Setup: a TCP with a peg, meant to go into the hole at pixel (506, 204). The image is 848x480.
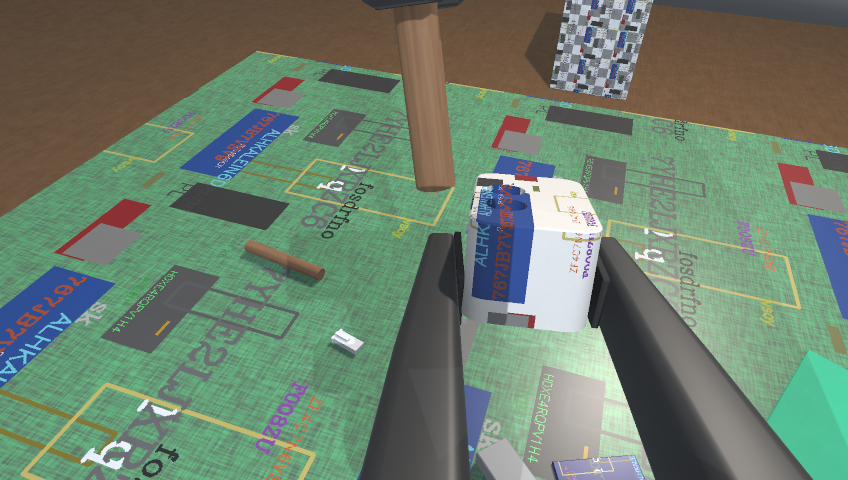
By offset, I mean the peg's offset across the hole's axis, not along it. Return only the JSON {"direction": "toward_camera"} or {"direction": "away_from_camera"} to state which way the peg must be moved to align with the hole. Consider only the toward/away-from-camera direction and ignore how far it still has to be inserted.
{"direction": "toward_camera"}

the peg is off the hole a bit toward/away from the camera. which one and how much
away, 5.4 mm

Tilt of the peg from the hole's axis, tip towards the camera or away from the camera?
away

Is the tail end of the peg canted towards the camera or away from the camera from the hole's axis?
towards

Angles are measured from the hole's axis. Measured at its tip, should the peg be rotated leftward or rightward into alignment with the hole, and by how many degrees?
Leftward, 9°

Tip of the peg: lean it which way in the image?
Left
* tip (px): (435, 185)
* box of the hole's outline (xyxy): [485, 198, 527, 210]
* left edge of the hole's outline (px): (485, 202)
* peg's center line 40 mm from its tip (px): (417, 25)
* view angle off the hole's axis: 74°
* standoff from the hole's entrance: 2.1 mm
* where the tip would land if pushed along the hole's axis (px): (435, 192)
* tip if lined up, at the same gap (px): (507, 196)
